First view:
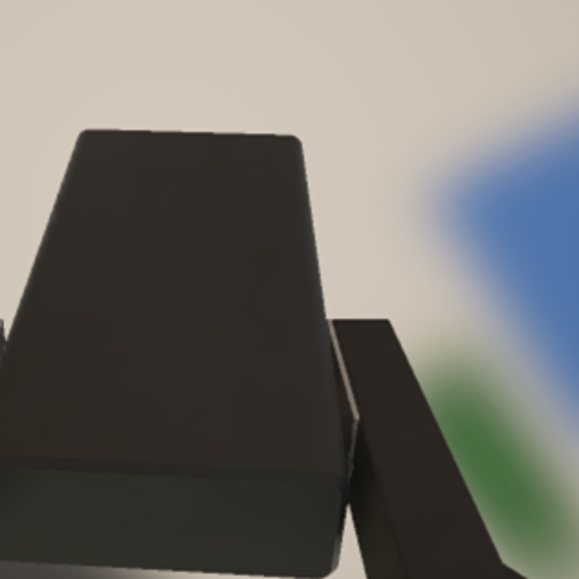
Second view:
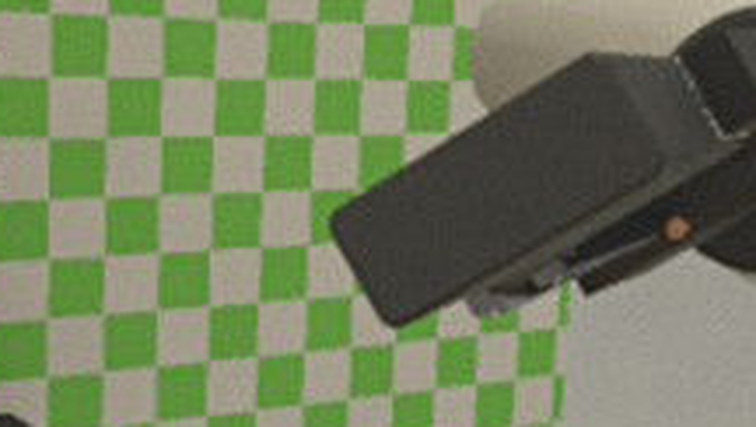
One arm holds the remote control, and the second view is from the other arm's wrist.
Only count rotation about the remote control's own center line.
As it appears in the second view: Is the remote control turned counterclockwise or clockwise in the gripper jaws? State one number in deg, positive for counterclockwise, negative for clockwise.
0
